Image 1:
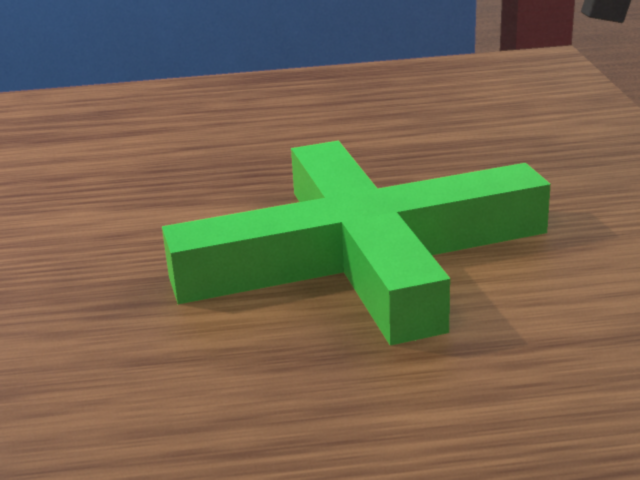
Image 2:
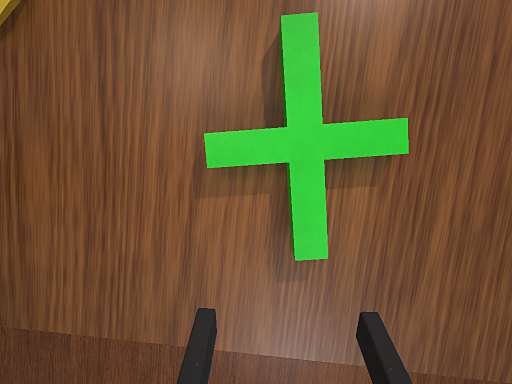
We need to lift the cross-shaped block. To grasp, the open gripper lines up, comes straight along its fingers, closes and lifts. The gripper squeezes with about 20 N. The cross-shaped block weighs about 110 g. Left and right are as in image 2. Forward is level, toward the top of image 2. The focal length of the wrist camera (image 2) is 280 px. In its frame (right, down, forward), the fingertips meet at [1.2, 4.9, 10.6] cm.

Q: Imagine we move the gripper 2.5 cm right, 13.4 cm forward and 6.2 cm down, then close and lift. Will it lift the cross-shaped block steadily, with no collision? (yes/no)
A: no
